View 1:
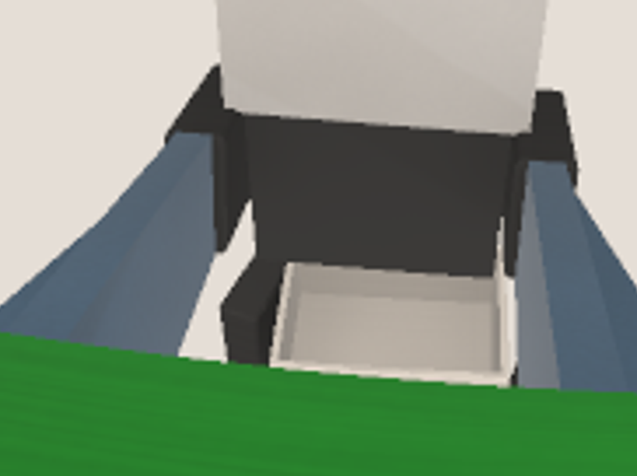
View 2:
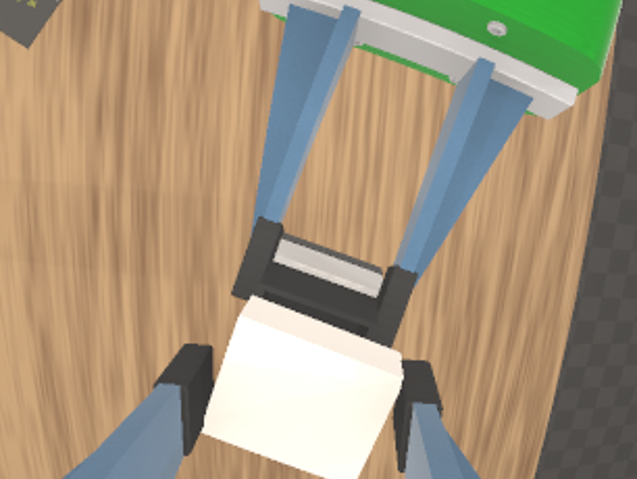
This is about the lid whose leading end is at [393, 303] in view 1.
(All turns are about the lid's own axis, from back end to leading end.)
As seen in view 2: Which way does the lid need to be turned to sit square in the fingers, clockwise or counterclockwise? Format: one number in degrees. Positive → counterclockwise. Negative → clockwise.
18
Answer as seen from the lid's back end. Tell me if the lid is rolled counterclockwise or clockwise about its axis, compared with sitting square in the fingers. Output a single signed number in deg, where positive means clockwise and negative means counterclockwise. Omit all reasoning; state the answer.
18
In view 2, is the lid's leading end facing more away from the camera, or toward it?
away
